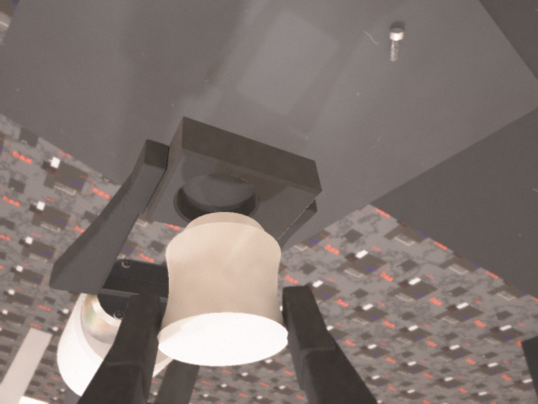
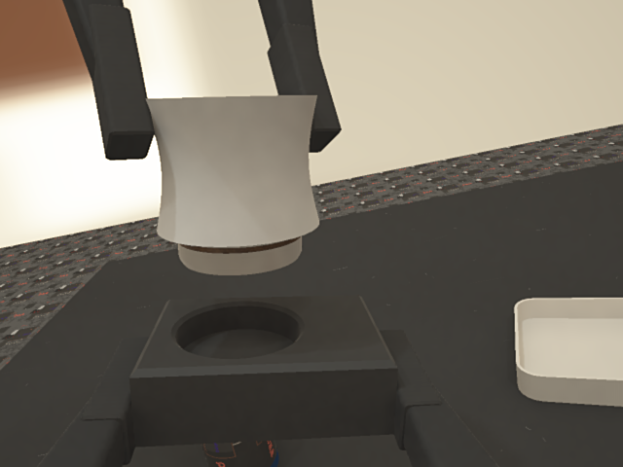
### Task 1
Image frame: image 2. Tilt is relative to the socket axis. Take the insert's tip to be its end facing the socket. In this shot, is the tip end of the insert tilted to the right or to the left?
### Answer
It's tilted to the right.
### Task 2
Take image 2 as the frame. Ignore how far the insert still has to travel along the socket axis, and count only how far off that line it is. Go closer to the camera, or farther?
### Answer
Closer.
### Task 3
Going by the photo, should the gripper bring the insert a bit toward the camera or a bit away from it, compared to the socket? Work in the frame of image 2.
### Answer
A bit toward the camera, 3.0 mm.
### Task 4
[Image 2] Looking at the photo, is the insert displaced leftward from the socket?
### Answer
No
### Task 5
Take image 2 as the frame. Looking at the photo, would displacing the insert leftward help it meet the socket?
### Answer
Yes
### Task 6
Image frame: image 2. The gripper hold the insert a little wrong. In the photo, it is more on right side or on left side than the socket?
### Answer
Right side
